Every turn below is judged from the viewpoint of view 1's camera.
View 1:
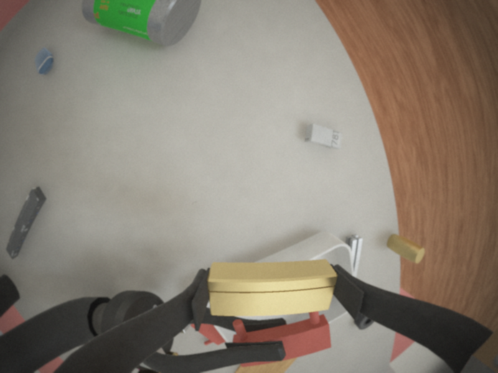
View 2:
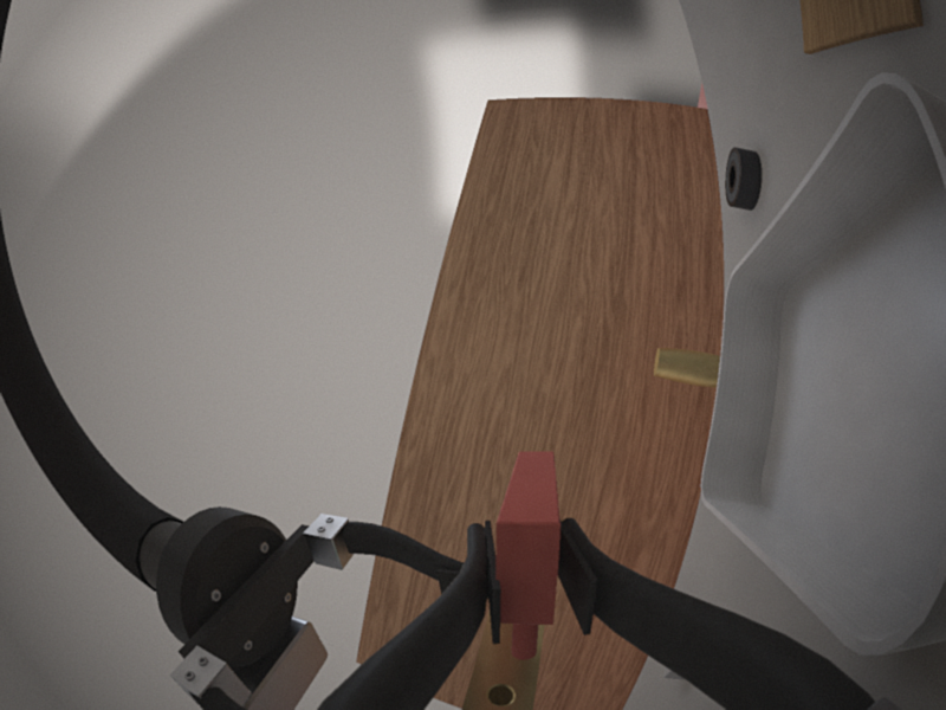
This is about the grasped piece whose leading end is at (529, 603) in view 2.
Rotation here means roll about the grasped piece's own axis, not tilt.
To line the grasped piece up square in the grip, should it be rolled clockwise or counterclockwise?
Clockwise
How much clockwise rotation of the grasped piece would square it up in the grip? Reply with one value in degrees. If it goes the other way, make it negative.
11
